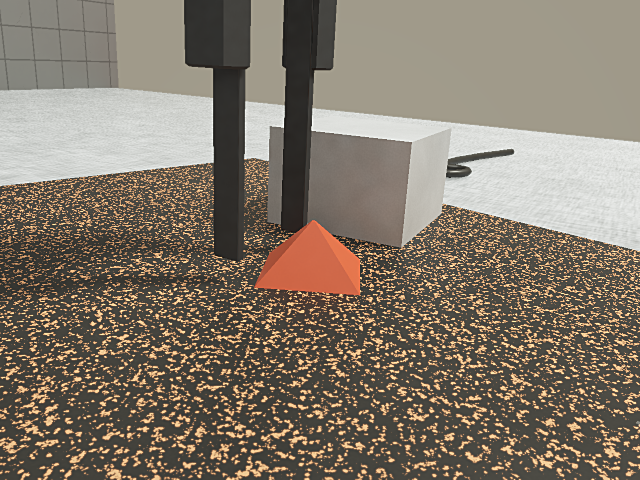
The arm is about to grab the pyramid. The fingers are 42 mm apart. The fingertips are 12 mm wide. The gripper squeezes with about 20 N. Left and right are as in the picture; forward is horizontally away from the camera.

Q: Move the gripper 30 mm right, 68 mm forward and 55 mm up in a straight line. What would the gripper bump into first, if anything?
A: The box
